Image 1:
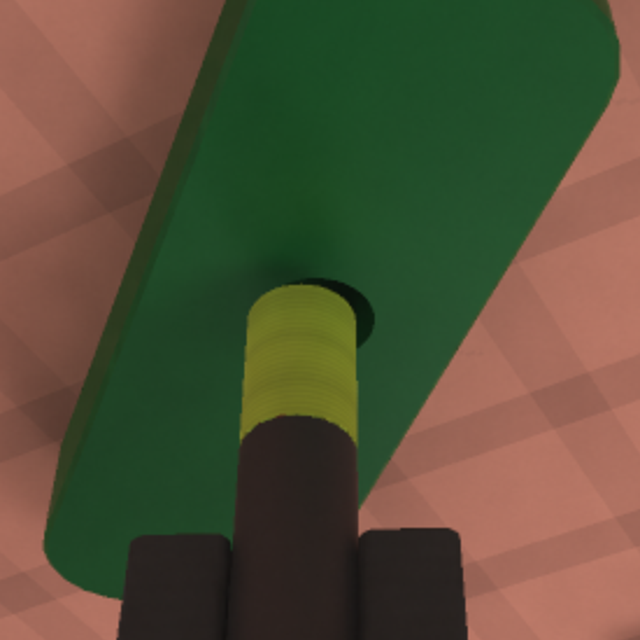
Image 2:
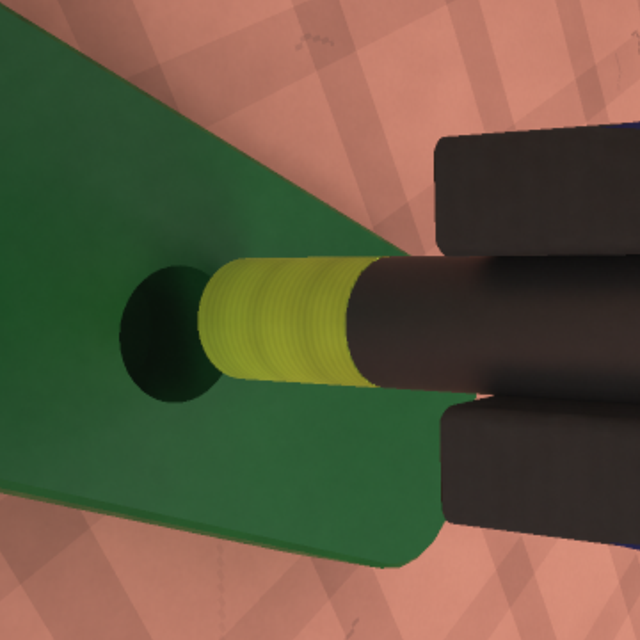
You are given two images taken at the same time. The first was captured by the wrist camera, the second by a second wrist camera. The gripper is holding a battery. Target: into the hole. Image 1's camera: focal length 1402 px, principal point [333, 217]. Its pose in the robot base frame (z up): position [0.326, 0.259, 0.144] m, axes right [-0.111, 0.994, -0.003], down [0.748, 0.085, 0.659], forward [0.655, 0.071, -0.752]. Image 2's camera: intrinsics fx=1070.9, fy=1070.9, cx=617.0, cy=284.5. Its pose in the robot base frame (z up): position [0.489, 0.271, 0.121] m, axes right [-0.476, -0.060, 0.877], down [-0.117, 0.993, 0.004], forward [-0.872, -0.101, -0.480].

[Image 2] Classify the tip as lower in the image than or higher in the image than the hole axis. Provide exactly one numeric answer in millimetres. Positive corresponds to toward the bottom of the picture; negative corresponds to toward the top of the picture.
-1.5
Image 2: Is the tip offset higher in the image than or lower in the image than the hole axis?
higher
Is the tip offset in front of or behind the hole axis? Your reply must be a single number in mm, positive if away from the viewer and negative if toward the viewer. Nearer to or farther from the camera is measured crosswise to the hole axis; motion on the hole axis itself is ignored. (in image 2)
+3.6
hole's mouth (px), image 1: [316, 320]
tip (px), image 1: [301, 320]
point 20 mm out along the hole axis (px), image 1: [313, 479]
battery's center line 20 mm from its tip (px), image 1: [297, 486]
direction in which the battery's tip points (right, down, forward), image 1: [0.00, -0.66, 0.75]
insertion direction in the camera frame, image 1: [0.00, -0.66, 0.75]
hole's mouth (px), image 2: [180, 334]
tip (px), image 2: [244, 318]
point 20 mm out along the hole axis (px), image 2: [357, 340]
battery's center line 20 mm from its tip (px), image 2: [426, 323]
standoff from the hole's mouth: 3.7 mm
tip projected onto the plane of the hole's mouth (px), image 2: [215, 317]
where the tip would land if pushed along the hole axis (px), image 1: [302, 294]
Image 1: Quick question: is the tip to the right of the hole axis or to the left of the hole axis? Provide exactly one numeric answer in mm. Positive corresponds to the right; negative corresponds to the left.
-1.4
